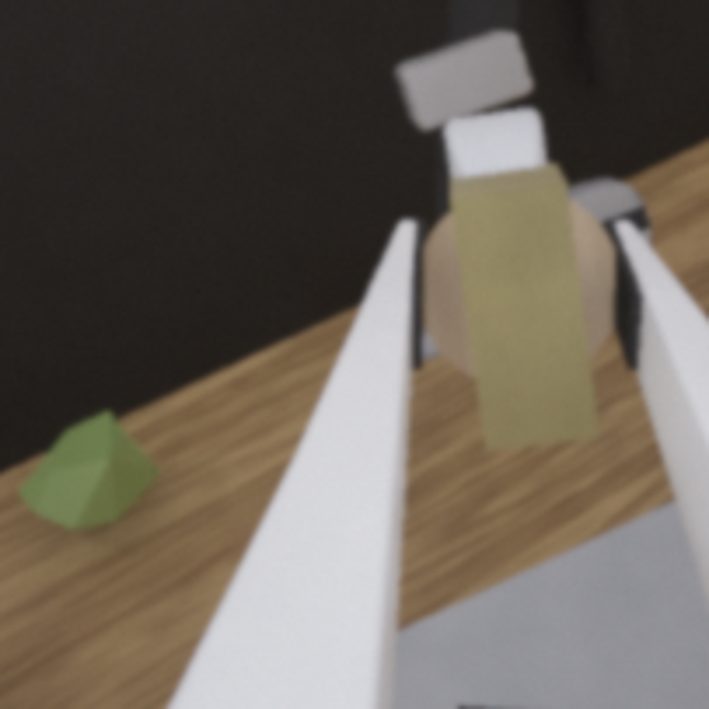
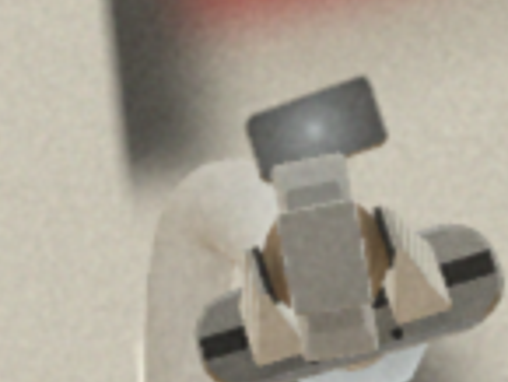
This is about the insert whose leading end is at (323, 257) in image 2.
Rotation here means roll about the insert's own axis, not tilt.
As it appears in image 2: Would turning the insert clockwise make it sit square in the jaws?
no
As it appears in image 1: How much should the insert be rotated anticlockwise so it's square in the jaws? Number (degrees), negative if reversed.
-7.9
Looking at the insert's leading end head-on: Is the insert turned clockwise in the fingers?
yes
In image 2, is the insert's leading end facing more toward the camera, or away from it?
toward
